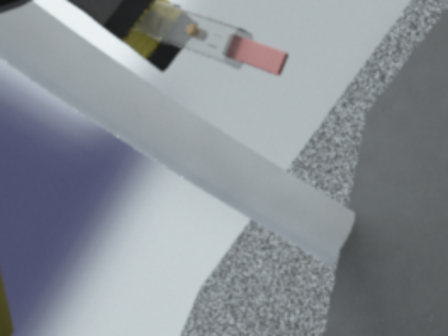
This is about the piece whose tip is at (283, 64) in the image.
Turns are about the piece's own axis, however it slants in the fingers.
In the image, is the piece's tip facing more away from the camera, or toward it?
Toward
